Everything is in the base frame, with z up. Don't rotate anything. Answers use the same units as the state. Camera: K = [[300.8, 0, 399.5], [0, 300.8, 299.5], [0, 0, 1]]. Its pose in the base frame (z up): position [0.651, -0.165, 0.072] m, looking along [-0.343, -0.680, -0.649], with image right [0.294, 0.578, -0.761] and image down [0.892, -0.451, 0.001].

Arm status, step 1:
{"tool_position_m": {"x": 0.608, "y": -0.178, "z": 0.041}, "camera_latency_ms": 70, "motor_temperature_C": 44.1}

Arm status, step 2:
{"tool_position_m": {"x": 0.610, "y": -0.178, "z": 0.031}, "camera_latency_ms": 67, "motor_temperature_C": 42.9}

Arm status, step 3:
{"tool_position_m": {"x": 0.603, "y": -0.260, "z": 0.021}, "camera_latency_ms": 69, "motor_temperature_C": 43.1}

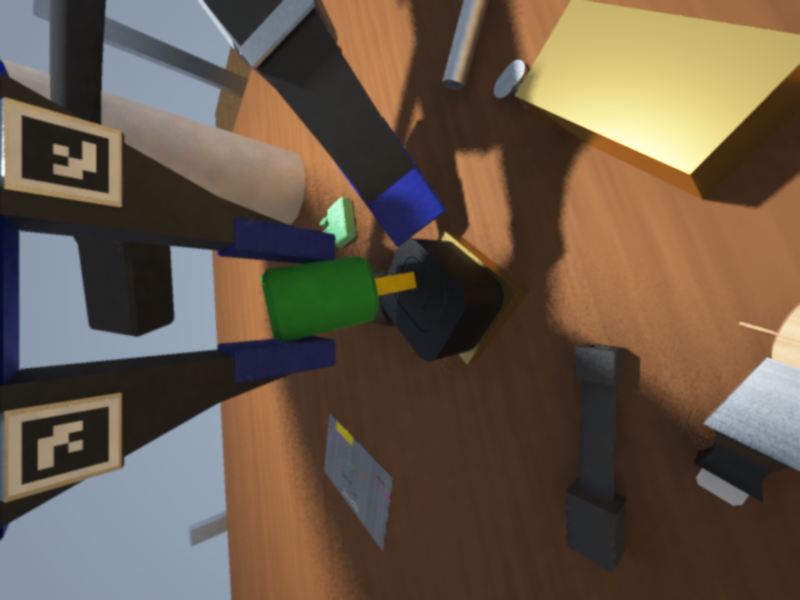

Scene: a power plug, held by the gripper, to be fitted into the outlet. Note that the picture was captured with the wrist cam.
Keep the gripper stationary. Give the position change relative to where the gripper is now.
{"x": 0.000, "y": 0.000, "z": 0.000}

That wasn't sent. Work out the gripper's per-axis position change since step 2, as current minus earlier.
{"x": -0.007, "y": -0.082, "z": -0.010}

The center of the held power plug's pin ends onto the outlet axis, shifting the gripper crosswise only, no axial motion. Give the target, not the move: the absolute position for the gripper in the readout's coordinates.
{"x": 0.608, "y": -0.263, "z": 0.021}
